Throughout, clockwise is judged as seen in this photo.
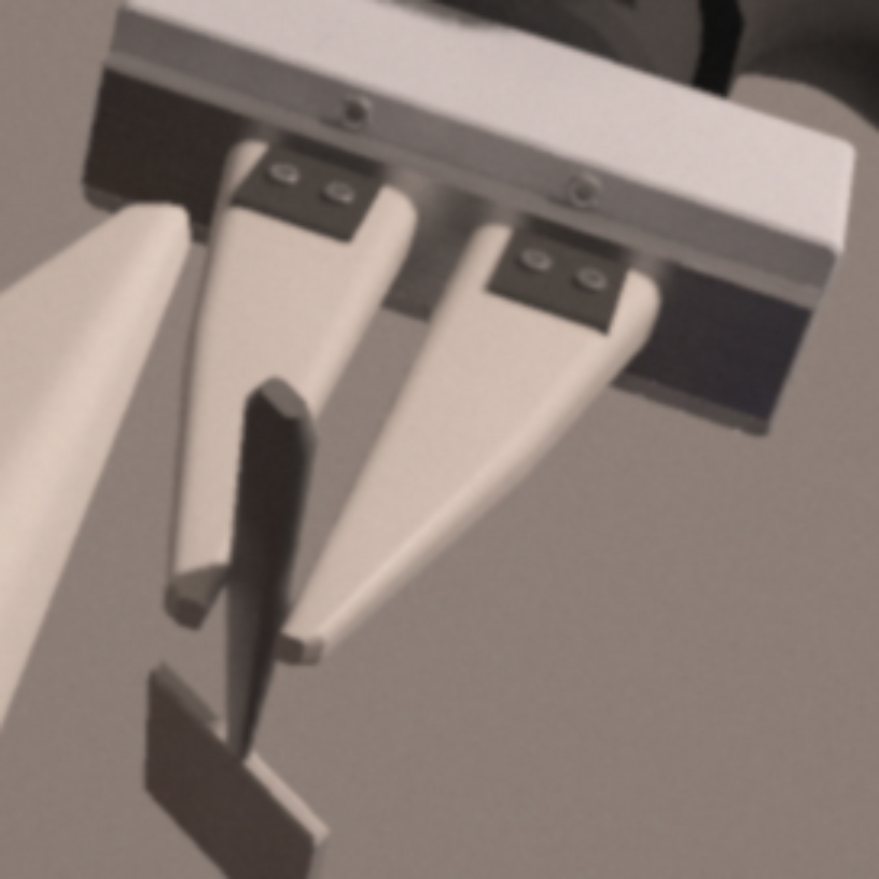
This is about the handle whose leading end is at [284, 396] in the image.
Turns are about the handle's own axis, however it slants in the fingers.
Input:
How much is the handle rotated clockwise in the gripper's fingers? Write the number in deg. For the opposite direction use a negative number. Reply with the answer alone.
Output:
26
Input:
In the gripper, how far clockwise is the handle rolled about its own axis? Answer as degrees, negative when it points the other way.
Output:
26
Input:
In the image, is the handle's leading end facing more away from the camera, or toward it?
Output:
Toward
